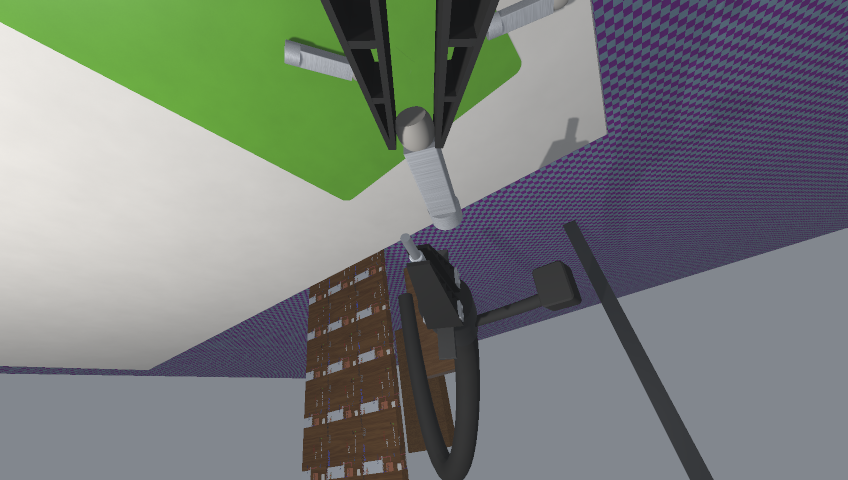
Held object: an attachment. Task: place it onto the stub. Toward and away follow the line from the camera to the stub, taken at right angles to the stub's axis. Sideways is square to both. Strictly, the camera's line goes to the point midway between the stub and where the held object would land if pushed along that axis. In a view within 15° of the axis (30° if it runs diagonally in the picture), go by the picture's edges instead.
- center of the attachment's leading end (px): (447, 217)
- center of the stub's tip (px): (405, 237)
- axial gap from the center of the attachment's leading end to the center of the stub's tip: 17.3 mm
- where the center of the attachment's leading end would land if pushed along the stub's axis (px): (452, 232)
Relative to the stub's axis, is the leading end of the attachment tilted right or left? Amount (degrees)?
right, 0.9 deg
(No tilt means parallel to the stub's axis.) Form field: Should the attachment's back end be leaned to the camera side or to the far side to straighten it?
The back end should be leaned 3.5° to the camera side.
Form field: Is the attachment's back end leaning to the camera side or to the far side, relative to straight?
The back end leans 3.5° to the far side.
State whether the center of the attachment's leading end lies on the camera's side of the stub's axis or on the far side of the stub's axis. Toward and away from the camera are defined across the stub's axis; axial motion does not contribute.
camera's side
